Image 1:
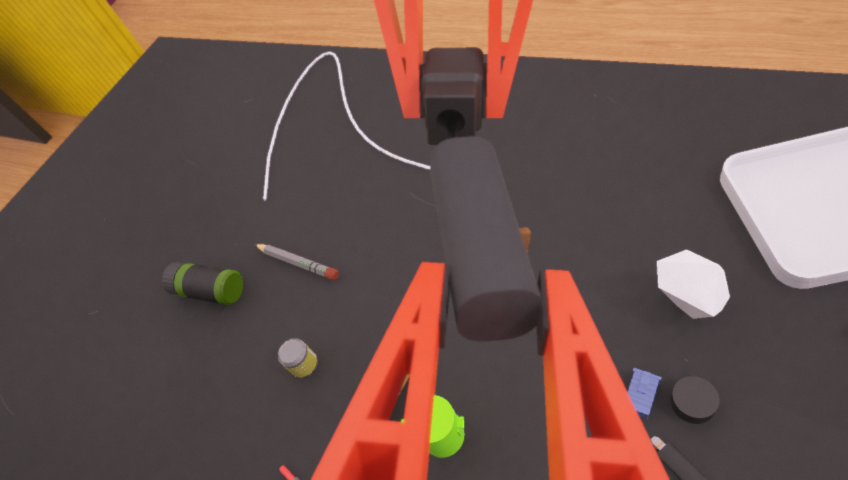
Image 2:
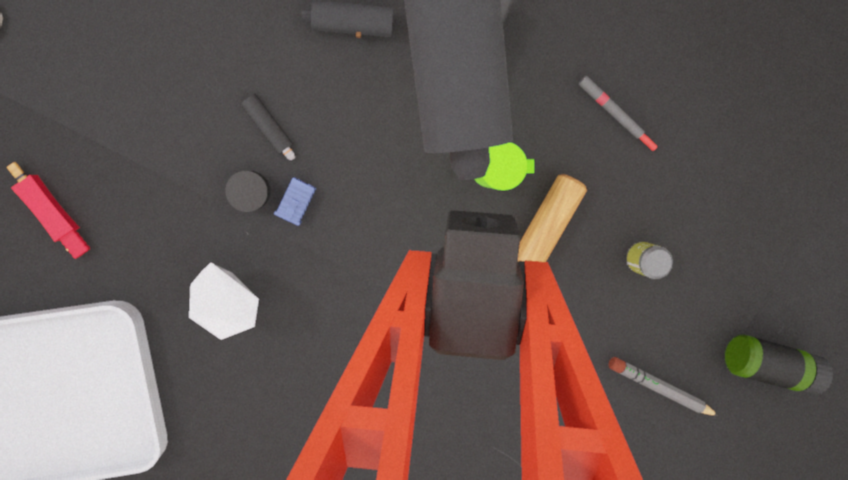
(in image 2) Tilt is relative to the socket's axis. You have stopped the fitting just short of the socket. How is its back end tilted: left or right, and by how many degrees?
Left, 11°
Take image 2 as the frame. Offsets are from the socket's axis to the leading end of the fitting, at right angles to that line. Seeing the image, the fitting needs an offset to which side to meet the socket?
The right
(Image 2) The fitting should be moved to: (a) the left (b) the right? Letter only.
b
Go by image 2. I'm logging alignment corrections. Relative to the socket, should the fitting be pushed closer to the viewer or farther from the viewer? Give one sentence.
It should be pushed closer to the viewer.
